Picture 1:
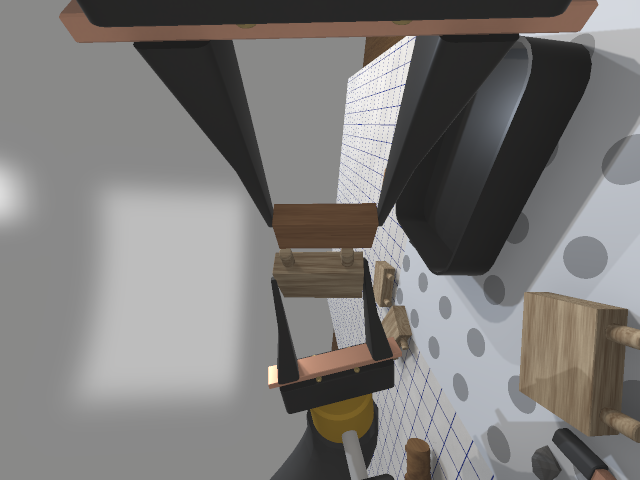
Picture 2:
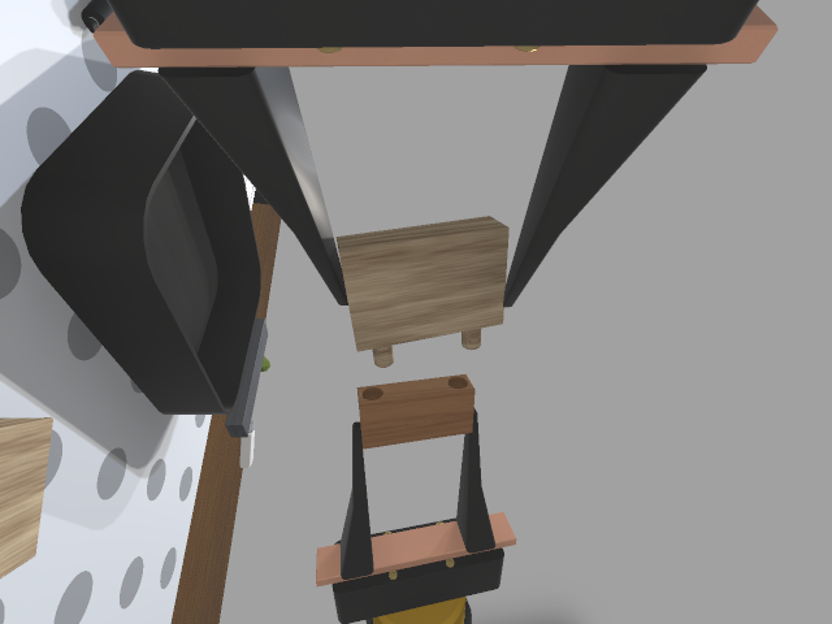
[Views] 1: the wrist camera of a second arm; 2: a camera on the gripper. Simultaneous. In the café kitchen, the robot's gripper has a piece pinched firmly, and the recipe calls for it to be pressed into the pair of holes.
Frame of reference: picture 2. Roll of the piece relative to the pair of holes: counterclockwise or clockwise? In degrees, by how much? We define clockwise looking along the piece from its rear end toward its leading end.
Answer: 2° counterclockwise

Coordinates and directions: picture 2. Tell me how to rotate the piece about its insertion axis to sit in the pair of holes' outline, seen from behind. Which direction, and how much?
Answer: Clockwise, 2 degrees

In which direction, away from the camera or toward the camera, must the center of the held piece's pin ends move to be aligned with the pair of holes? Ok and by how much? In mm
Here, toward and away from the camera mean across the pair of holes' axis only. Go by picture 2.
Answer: 1.9 mm toward

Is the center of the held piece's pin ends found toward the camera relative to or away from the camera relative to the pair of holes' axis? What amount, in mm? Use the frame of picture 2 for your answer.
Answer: 1.9 mm away

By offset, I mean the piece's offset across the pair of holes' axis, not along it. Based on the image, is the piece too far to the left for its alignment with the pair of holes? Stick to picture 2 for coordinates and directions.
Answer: No

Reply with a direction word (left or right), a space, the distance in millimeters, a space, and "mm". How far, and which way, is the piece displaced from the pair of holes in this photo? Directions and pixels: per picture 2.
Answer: right 6.1 mm

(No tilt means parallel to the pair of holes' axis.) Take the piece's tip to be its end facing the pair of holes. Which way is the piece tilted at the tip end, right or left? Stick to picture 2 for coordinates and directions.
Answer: Right

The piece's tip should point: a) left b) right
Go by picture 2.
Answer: a

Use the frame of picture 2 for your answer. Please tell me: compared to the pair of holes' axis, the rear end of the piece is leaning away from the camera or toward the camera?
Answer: Toward

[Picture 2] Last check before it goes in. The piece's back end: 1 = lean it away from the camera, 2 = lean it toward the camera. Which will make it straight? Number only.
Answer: 1

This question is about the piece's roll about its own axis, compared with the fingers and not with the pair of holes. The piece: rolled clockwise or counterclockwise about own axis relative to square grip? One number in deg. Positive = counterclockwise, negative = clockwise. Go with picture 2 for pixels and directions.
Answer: 15
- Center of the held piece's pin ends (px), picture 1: (315, 251)
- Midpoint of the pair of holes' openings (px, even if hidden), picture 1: (325, 239)
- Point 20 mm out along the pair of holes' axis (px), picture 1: (325, 253)
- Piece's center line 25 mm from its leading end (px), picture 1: (319, 269)
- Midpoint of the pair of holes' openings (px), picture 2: (415, 387)
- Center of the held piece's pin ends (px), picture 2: (428, 353)
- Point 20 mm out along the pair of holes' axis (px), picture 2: (415, 351)
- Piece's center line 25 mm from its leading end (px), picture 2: (425, 306)
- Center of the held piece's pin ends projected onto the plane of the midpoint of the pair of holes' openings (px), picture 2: (428, 385)
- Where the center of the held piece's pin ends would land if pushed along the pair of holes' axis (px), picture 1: (314, 238)
